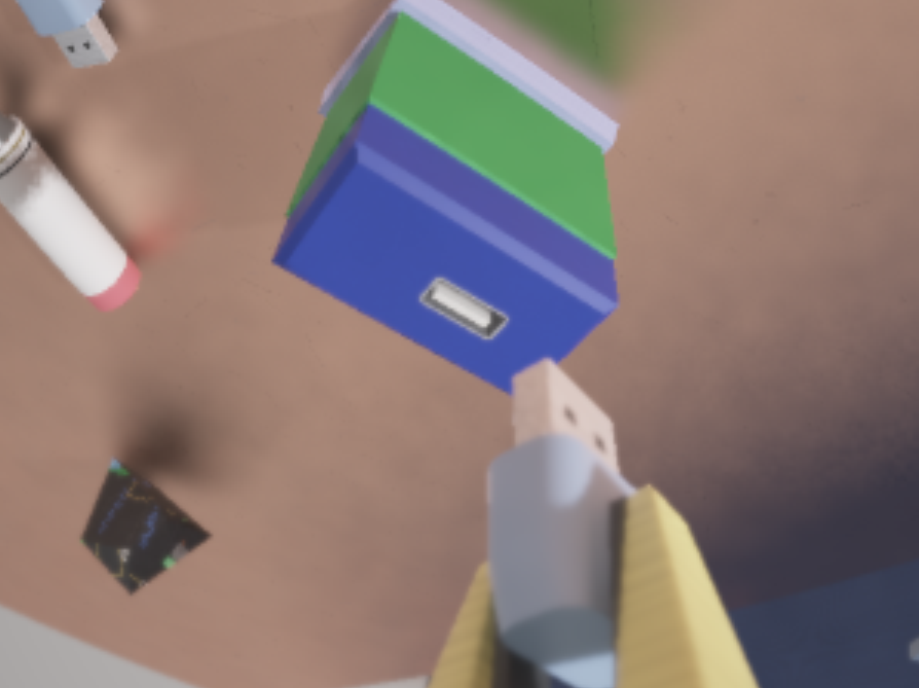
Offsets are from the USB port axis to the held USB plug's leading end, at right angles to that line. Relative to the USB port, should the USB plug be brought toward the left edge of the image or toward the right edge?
It should be brought toward the left edge.

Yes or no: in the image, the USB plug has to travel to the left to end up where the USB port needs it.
Yes

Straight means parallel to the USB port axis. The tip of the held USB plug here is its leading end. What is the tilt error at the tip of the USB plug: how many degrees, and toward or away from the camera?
2° toward the camera

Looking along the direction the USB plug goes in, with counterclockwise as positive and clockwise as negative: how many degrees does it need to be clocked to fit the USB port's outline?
16°

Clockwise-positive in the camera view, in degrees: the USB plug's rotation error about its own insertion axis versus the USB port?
16°

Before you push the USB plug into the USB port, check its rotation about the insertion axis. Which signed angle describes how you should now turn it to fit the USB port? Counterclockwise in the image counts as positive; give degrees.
+16°

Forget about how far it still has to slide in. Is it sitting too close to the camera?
Yes

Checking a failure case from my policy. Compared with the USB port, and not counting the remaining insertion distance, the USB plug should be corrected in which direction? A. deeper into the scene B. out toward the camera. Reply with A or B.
A

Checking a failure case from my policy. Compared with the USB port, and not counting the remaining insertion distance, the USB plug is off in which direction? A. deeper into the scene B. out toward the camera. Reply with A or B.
B

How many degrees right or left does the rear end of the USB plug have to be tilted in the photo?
2° left.

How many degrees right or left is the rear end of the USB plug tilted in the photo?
2° right.
